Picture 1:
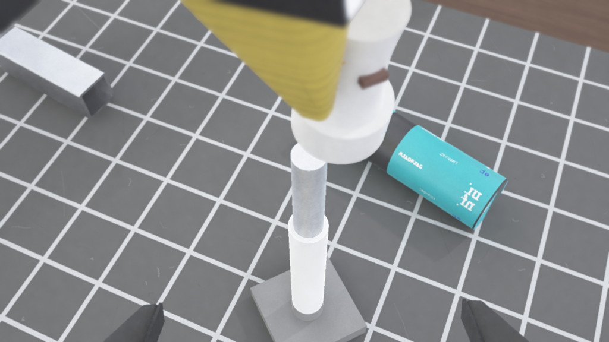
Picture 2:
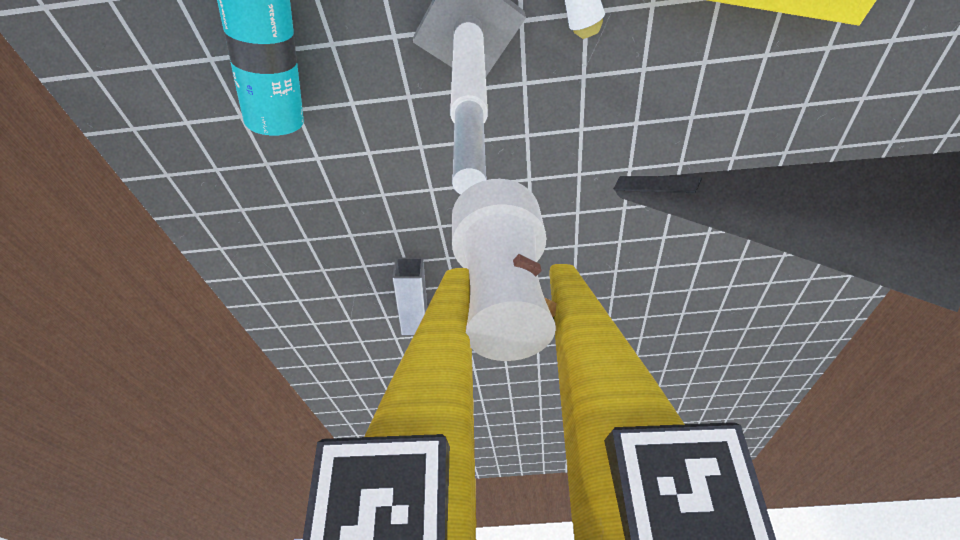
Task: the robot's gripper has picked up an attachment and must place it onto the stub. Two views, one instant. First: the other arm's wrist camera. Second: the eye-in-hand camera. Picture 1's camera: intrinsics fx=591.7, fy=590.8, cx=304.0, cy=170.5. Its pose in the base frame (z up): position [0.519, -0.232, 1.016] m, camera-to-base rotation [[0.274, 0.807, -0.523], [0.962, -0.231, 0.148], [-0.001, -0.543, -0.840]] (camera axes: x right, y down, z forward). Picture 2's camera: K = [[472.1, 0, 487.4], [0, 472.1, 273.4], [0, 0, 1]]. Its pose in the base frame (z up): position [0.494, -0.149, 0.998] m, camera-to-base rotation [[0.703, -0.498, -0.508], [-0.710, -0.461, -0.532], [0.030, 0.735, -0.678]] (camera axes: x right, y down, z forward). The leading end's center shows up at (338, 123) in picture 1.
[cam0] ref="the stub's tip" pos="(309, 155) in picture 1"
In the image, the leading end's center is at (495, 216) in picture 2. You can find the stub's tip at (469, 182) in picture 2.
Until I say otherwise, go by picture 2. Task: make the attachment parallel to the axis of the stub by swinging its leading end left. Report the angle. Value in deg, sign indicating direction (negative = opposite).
-2
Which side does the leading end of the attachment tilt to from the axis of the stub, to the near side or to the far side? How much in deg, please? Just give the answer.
5 degrees to the far side
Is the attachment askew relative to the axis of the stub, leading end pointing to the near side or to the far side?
far side
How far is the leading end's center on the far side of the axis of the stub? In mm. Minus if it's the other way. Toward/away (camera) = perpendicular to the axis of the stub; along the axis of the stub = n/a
-11
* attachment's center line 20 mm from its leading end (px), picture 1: (350, 65)
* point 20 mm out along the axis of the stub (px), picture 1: (309, 107)
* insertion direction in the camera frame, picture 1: [0.00, 0.54, 0.84]
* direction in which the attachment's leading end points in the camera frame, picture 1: [-0.06, 0.48, 0.87]
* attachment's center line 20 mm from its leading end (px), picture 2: (503, 273)
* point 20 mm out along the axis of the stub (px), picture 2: (469, 228)
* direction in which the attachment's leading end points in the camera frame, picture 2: [-0.06, -0.67, 0.74]
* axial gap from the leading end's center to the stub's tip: 28 mm
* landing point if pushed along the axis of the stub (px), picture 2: (491, 150)
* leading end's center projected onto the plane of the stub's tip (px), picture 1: (333, 189)
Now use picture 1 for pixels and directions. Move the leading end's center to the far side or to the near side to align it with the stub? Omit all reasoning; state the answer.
far side
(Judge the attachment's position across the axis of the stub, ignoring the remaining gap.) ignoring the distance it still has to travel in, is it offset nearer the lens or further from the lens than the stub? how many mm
nearer the lens, 10 mm
